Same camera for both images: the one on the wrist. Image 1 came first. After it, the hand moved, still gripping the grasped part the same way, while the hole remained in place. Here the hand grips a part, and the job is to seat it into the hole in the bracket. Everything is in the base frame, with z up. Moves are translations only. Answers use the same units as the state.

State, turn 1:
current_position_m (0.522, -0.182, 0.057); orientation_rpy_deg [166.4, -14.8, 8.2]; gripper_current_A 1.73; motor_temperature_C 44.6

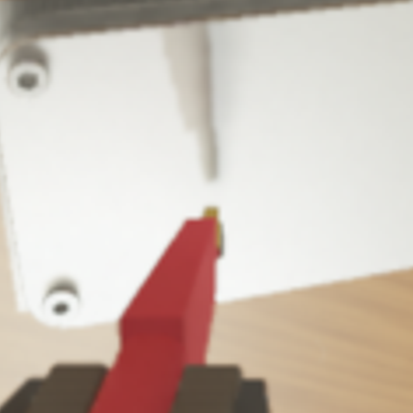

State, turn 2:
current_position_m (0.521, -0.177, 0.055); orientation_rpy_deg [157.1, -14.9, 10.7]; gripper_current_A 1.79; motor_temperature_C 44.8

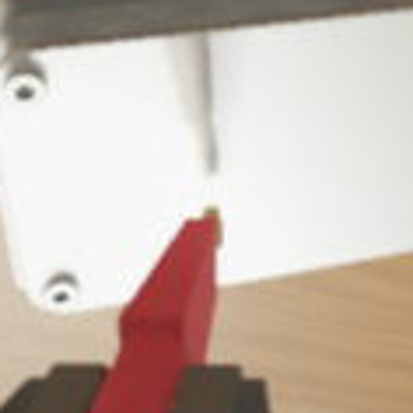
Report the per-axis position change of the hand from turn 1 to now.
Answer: (-0.001, 0.005, -0.002)
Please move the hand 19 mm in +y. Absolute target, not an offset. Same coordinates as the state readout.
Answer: (0.521, -0.158, 0.055)
